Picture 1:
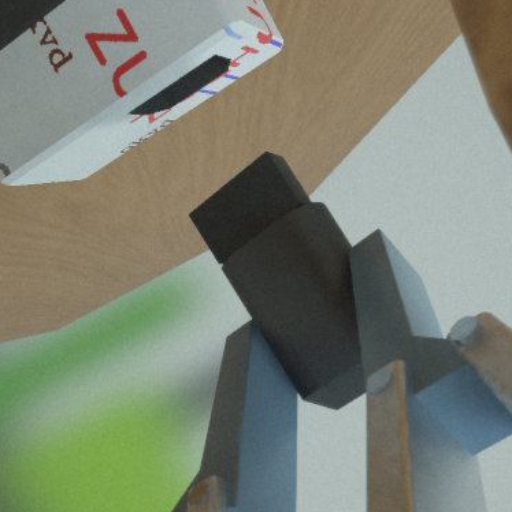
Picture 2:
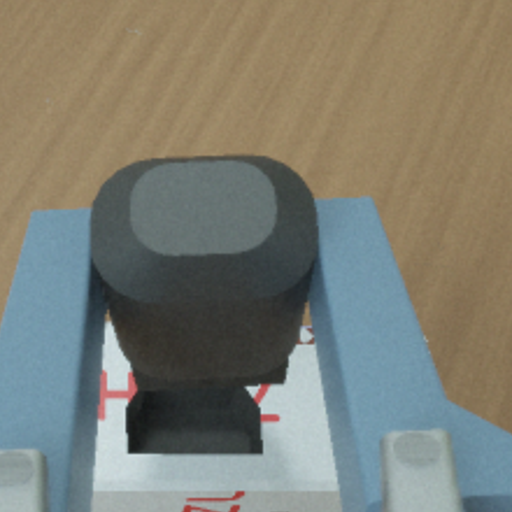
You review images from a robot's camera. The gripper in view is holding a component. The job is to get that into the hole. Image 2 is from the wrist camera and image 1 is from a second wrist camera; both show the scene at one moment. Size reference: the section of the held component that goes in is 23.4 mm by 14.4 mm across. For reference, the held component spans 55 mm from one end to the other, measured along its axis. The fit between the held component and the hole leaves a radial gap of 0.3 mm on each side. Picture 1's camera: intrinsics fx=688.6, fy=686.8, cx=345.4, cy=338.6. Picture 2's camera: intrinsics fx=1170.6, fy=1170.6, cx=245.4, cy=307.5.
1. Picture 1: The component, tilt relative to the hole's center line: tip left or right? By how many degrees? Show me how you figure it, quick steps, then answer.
Tip at x=241, y=186
50 mm back along its center line: x=357, y=371
If it were straight, that would be at x=344, y=374
The difference has a component of 12.7 px right
At about 4.33 px/mm, that's 12.7 / 4.33 = 2.9 mm
Its rear end leans asin(2.9 / 50) = 3° that way, so its tip points left
=> 3° left

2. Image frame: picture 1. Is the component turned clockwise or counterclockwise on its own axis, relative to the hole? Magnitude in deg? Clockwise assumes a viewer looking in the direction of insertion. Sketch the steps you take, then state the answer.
Across its tip, its midline runs from x=204, y=215 to x=279, y=154
Matched to the hole, that would run from x=203, y=215 to x=280, y=155
So it's rolled about 1° counterclockwise
=> 1° counterclockwise

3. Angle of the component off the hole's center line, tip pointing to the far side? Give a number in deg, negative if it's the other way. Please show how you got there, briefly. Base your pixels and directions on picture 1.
If it were straight, the component would be seen about 83° from end-on
It's seen about 71° from end-on
Its rear end leans 83 - 71 = 12° to the near side, so its tip points to the far side
=> 12

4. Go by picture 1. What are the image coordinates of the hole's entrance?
x=185, y=87

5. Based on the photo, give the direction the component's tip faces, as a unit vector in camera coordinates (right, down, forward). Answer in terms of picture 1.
[-0.53, -0.84, 0.07]

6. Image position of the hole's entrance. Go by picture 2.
x=194, y=415

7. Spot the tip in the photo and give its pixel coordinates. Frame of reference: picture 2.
x=209, y=344

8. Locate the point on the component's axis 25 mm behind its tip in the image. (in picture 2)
x=207, y=293

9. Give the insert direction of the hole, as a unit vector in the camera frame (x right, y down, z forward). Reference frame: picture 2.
[-0.14, 0.49, 0.86]

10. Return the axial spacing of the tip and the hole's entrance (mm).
24.3

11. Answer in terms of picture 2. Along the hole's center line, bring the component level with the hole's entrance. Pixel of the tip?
x=194, y=408

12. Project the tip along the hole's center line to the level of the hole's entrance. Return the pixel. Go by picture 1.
x=187, y=88

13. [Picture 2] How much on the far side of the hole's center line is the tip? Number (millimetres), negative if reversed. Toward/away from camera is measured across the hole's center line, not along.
1.3

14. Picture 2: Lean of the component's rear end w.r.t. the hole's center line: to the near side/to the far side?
Near side

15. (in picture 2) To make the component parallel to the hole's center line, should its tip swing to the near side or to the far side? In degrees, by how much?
12° to the near side
